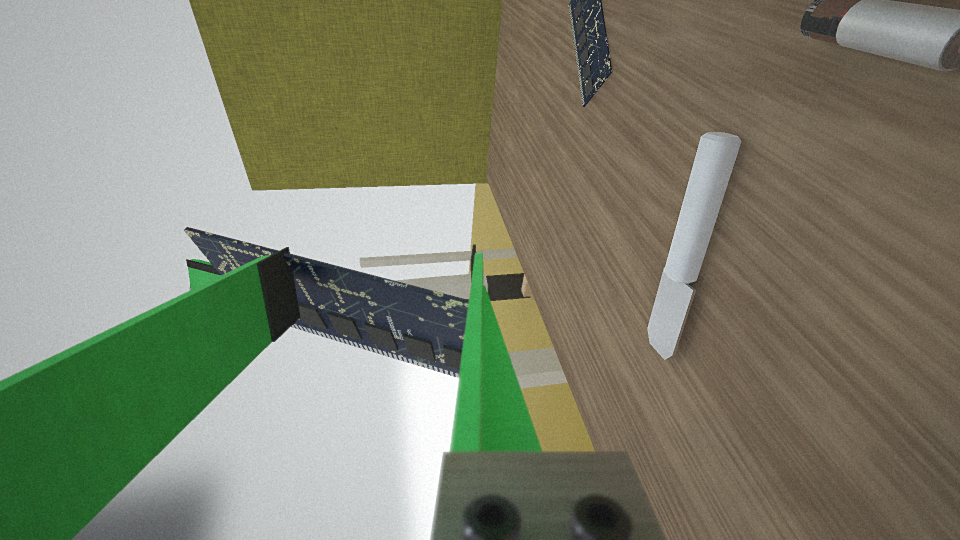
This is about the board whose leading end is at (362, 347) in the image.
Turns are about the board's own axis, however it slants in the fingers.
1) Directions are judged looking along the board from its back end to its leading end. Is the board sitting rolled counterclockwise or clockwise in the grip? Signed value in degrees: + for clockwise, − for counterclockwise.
+18.0
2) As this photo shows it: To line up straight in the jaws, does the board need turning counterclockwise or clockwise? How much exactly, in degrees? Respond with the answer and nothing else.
Counterclockwise, 18.0 degrees
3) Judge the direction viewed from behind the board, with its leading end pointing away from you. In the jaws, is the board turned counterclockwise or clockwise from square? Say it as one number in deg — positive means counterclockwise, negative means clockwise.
-18.0
